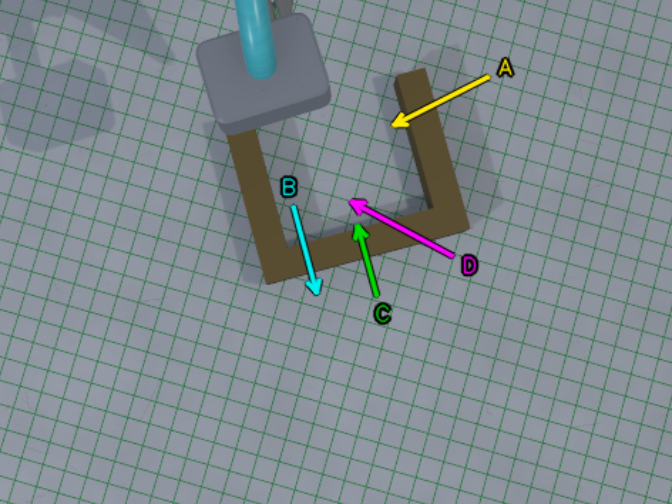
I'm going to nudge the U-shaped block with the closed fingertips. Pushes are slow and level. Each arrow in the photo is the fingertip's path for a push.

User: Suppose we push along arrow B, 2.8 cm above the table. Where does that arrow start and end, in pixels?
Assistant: From (293, 206) to (316, 292)

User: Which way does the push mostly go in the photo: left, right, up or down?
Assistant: down

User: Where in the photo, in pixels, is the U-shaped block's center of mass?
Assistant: (351, 198)

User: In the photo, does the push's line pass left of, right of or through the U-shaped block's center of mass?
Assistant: Left of it

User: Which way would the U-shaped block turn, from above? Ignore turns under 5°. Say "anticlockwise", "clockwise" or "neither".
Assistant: anticlockwise
